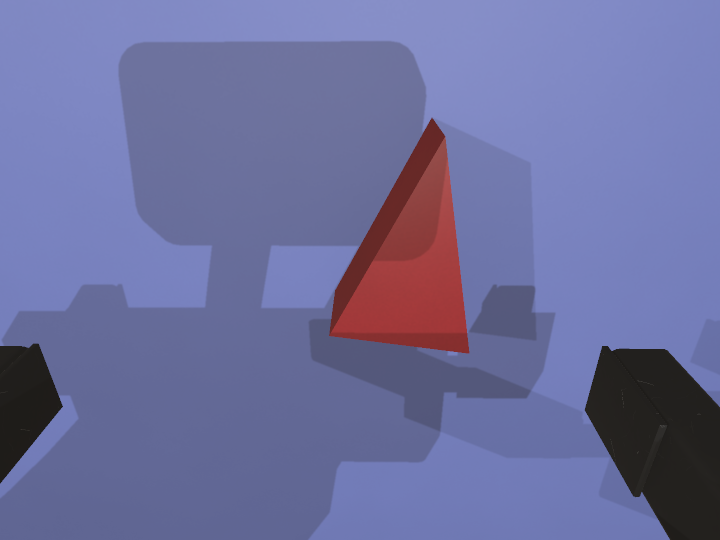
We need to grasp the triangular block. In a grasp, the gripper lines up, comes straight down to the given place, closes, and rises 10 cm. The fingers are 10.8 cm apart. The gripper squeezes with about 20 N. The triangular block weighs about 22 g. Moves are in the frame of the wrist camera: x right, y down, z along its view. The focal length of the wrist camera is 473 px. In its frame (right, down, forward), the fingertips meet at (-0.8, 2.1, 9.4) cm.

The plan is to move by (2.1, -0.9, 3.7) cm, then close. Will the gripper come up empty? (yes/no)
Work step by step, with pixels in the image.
Open fingertips: (213, 312) and (603, 313)
Their height above the table: 1.5 cm
Way in: clear.
The fingers overlap it by 0.9 cm from their tips.
Width at the pads: 3.6 cm
Once gripped, the pads press on it head-on.
Weight: about 22 g
Center of mass: (409, 263), 1.4 cm horizontally from the middle of where it's gripped
The pads can hold that.
Answer: no

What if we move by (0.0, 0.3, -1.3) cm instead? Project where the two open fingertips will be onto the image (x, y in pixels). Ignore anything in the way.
(5, 408) and (628, 412)

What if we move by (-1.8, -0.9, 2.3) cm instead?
(41, 319) and (474, 321)

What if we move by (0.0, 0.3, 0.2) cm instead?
(59, 387) and (587, 391)
